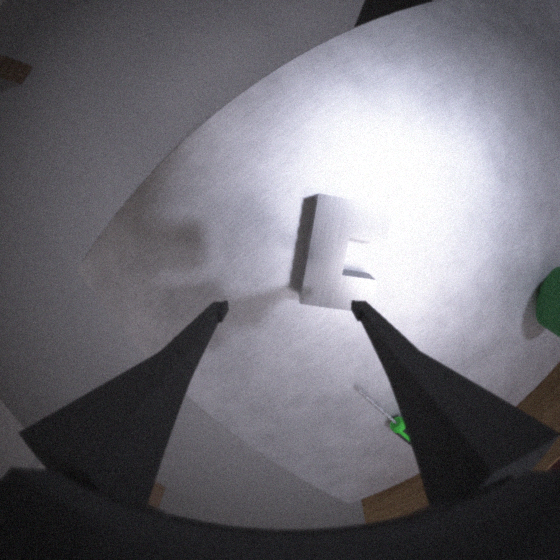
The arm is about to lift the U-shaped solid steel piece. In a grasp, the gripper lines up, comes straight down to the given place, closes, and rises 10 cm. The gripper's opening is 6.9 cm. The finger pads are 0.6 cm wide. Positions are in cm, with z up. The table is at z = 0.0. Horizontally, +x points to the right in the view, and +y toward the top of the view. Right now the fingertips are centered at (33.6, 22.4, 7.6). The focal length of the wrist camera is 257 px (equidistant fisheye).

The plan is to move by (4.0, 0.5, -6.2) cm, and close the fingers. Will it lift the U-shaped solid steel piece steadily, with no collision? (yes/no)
yes
